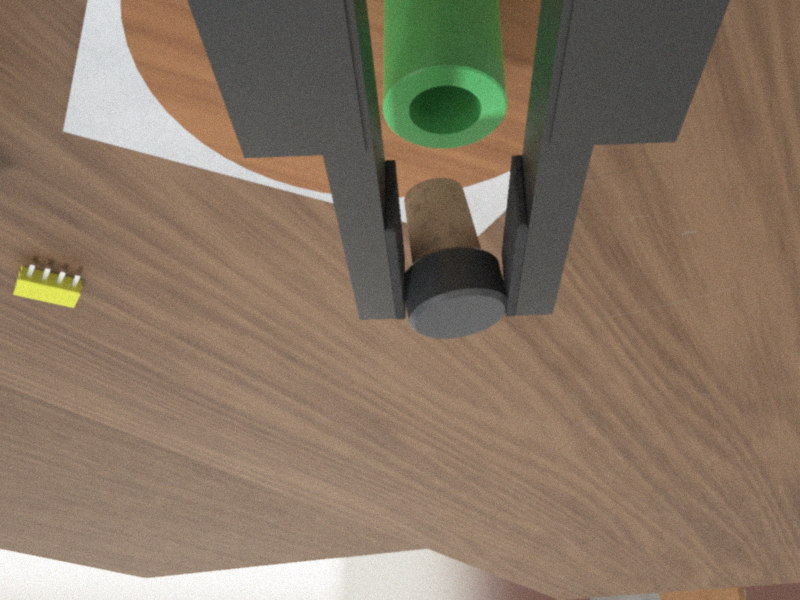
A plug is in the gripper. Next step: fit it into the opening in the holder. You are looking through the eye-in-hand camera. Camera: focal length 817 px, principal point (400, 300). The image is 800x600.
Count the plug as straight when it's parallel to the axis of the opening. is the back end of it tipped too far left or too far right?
right
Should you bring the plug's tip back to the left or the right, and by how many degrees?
The right, 9°
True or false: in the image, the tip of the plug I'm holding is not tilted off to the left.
False
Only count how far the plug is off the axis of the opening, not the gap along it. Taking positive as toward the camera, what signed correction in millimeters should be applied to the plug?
+13.7 mm
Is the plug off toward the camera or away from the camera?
away from the camera
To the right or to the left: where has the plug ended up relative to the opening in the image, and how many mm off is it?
To the left, 2.9 mm
